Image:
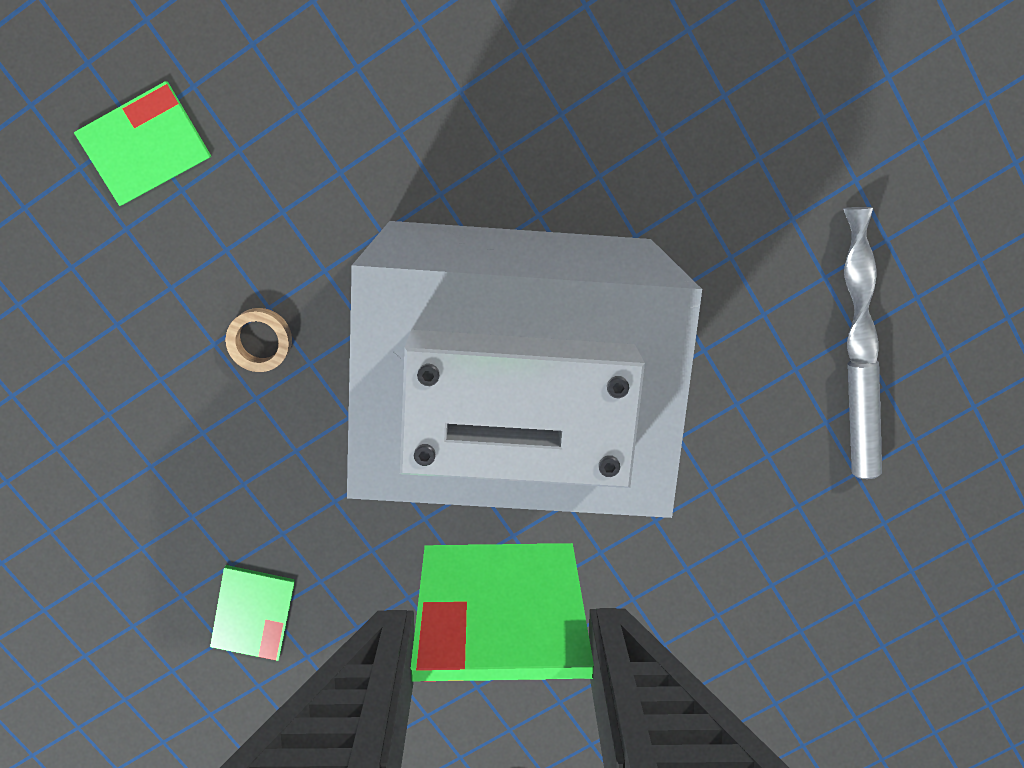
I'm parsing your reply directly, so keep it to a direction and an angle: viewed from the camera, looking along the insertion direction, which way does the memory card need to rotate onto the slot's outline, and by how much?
clockwise 4°
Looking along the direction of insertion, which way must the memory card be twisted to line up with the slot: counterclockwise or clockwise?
clockwise
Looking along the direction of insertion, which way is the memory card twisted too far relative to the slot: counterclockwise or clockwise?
counterclockwise
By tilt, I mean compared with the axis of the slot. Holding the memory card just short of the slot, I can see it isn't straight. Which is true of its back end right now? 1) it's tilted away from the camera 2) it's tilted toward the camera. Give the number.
1
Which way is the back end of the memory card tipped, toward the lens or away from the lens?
Away from the lens
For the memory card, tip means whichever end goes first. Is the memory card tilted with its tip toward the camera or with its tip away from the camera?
It's tilted 3° with its tip toward the camera.
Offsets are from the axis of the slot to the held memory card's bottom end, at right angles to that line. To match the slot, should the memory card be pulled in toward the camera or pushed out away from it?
Pushed out
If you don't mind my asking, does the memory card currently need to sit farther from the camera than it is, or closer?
farther
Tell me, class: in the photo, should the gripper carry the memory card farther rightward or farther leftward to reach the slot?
It should carry it farther rightward.
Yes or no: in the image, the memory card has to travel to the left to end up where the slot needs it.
No
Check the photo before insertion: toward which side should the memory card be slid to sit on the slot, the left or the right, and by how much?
The right, 1.1 mm
